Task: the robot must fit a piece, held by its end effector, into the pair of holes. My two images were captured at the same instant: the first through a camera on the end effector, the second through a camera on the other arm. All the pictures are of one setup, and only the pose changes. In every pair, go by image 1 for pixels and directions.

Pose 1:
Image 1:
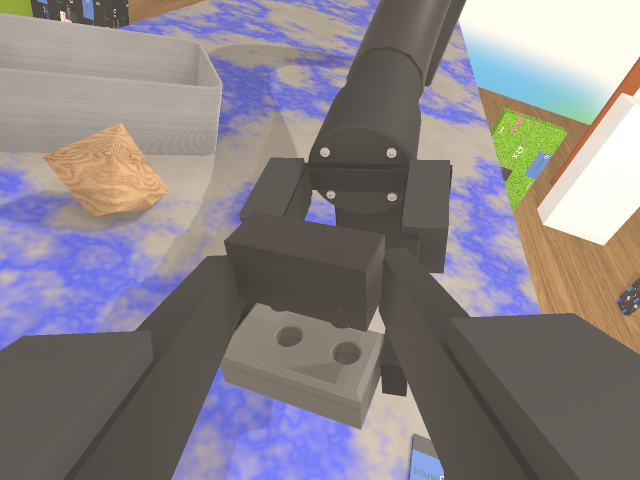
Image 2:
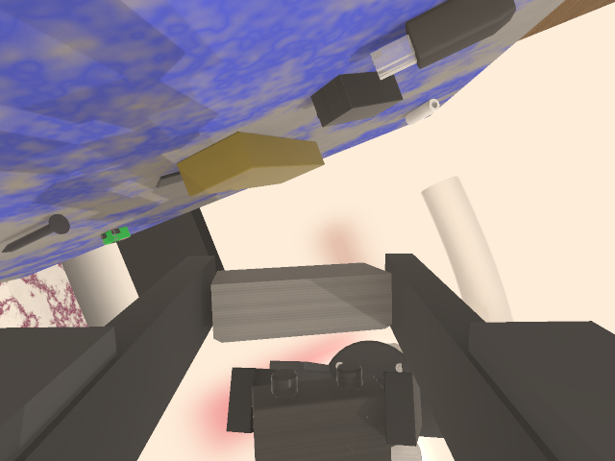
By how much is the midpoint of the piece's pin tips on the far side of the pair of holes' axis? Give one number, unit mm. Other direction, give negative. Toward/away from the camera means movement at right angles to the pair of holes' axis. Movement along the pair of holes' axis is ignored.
0

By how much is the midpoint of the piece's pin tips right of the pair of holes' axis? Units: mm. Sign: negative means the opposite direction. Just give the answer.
0

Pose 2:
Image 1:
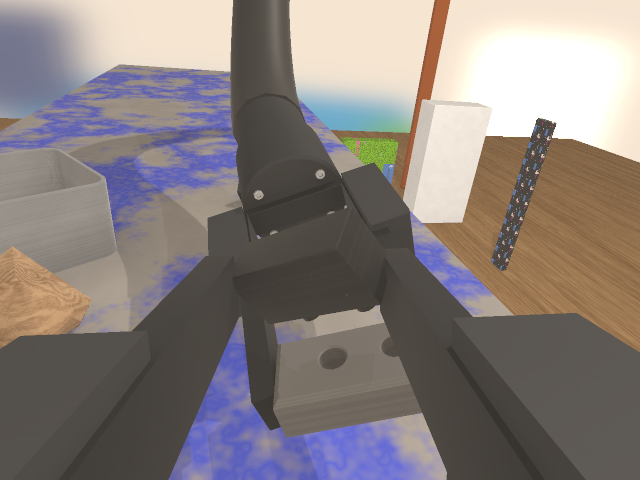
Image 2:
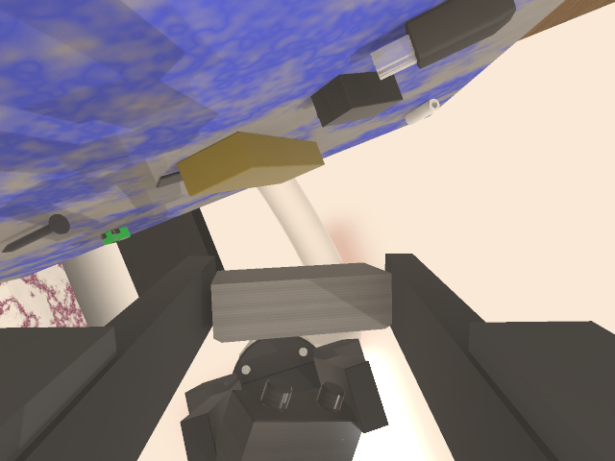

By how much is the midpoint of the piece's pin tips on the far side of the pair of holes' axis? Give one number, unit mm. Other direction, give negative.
2

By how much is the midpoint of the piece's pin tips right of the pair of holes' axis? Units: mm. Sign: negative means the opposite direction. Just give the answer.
-3

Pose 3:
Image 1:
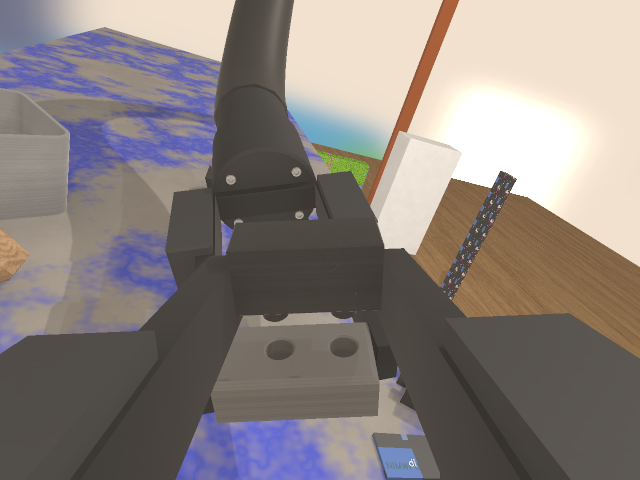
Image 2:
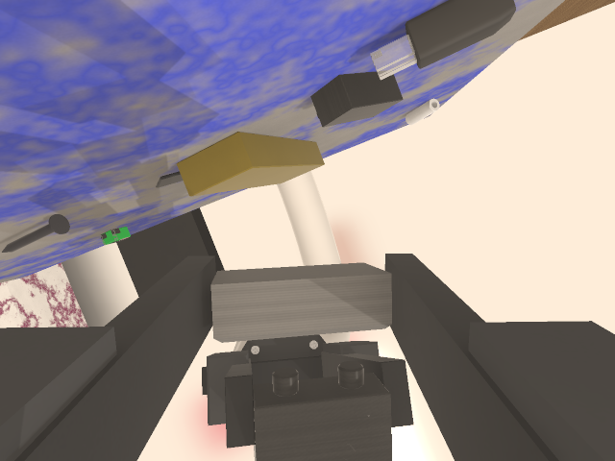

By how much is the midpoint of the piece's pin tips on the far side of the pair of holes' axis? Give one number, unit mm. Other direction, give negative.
0

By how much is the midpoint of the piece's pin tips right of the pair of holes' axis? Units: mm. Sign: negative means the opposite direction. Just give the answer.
0
